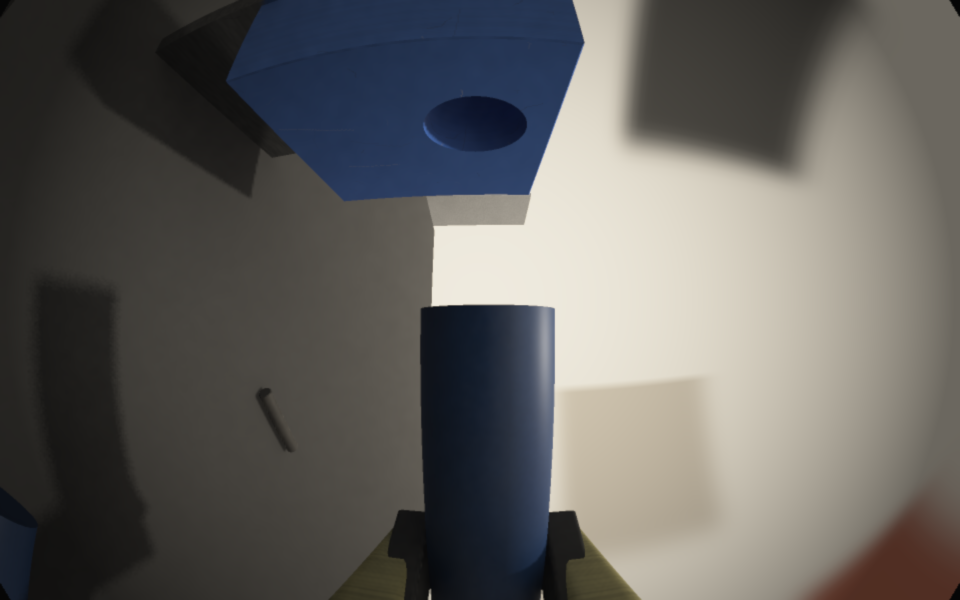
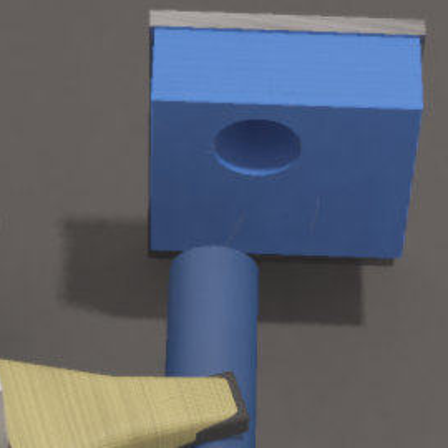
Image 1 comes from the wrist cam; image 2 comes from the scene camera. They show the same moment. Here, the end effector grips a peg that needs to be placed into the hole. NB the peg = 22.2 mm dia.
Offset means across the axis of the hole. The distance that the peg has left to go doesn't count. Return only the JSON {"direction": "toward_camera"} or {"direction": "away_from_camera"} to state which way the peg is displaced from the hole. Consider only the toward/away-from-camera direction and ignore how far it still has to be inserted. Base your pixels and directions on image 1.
{"direction": "toward_camera"}
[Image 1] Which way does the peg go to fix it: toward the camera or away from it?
Away from the camera, 10.4 mm.
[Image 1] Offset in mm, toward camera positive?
10.4 mm
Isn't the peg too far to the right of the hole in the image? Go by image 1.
Yes
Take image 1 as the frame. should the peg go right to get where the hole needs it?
no
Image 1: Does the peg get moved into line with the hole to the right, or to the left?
left
